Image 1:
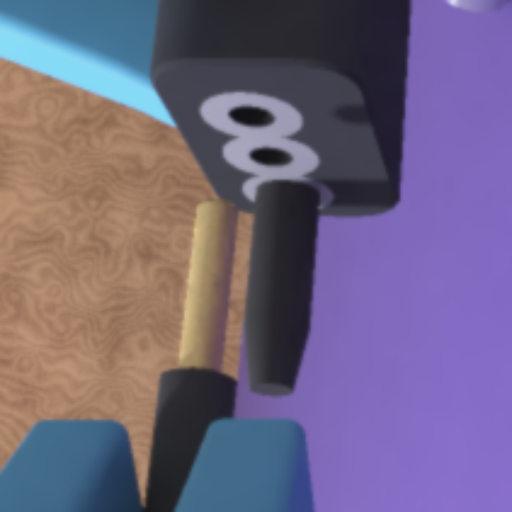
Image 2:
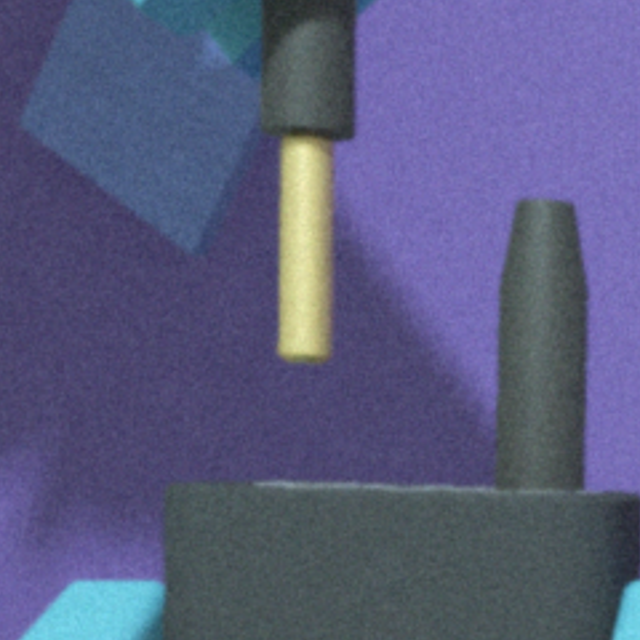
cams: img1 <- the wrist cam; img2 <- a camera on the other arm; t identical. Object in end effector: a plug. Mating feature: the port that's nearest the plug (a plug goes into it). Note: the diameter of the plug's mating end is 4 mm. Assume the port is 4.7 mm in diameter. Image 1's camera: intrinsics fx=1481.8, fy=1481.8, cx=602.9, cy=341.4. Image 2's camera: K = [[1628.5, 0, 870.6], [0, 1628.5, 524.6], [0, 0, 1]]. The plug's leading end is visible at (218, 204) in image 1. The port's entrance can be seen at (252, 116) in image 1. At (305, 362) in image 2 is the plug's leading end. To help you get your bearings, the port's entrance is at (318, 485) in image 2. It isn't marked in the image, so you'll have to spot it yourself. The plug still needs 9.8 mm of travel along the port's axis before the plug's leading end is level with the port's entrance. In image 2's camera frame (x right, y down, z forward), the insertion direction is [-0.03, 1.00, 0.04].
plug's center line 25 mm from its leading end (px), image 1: (190, 451)
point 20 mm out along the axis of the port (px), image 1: (234, 302)
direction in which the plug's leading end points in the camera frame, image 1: [0.02, -0.95, 0.33]
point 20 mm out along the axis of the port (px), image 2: (321, 237)
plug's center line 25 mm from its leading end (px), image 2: (309, 44)
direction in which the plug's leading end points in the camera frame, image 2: [-0.03, 1.00, 0.05]
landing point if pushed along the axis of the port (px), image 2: (304, 485)
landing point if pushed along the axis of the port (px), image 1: (227, 115)
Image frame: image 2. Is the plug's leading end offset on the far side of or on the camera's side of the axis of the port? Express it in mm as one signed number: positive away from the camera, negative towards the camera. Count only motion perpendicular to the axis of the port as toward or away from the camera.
-2
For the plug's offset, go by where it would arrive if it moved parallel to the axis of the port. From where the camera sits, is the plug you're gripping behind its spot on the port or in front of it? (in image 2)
In front
